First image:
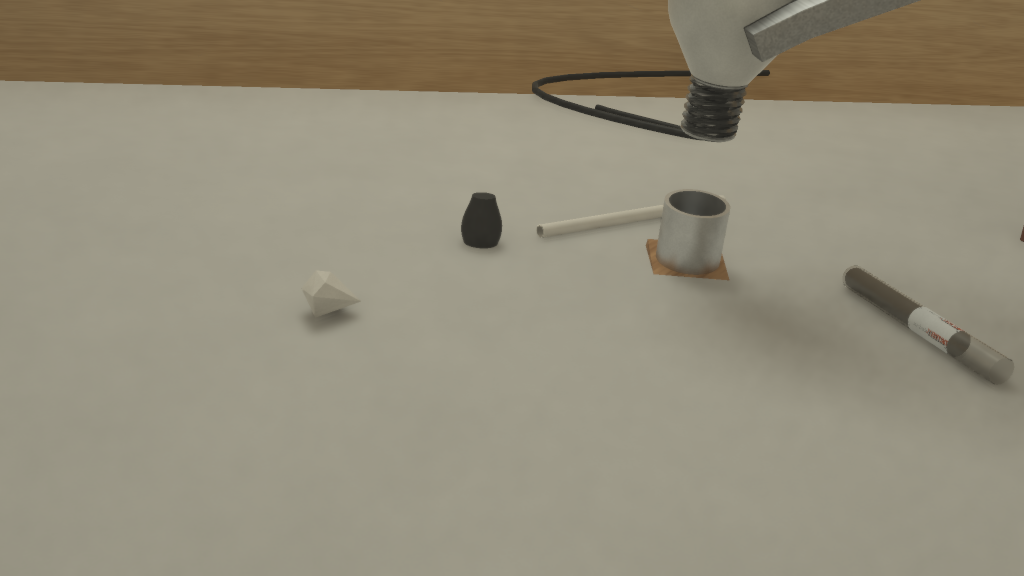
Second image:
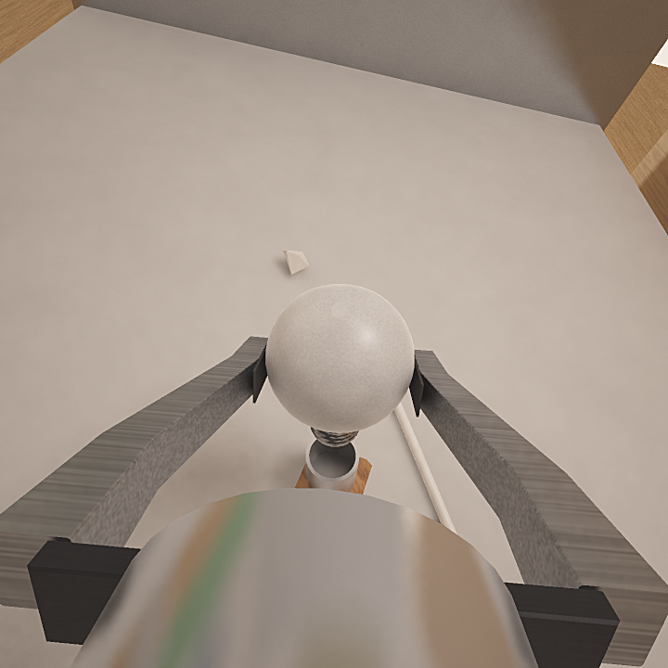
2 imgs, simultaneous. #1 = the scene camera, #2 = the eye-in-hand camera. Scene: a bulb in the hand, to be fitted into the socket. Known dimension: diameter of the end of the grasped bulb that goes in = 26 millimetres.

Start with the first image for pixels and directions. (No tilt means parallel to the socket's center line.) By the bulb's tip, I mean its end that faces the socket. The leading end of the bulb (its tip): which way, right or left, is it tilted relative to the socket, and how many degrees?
Left, 2°
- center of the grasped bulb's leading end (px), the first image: (707, 131)
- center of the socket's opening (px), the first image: (697, 203)
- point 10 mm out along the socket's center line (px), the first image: (700, 183)
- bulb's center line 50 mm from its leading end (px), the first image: (732, 21)
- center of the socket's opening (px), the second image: (332, 455)
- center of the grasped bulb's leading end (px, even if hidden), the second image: (334, 423)
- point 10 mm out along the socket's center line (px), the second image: (333, 447)
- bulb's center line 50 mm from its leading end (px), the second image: (338, 370)
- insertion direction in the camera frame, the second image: [-0.03, 0.64, 0.77]
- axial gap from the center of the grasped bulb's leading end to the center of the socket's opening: 35.4 mm
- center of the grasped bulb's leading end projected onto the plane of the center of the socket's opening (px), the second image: (332, 453)
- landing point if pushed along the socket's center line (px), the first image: (695, 203)
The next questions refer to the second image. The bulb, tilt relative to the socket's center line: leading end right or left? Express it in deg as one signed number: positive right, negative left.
0
